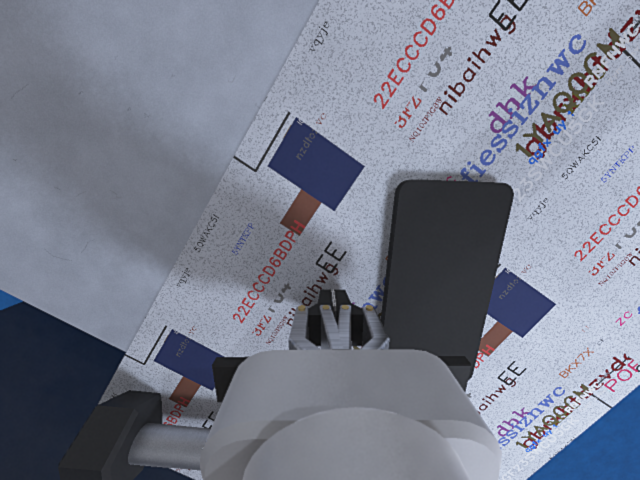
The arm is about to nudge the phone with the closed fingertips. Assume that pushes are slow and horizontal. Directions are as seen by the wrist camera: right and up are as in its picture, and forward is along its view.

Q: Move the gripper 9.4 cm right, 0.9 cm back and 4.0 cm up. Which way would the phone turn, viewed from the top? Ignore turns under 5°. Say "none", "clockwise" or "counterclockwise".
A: clockwise
